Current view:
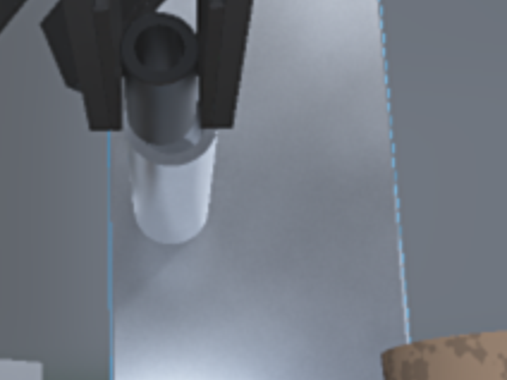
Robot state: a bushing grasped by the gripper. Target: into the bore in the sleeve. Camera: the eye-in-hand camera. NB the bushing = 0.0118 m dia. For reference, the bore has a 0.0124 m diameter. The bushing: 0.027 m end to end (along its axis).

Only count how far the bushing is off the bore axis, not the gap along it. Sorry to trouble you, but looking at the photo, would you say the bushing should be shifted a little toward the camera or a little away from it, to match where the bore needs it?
away

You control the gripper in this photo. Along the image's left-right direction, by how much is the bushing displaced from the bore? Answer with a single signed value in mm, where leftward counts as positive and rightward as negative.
+2 mm

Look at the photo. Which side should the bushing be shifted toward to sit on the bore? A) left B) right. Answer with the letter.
B

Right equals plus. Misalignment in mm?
-2 mm
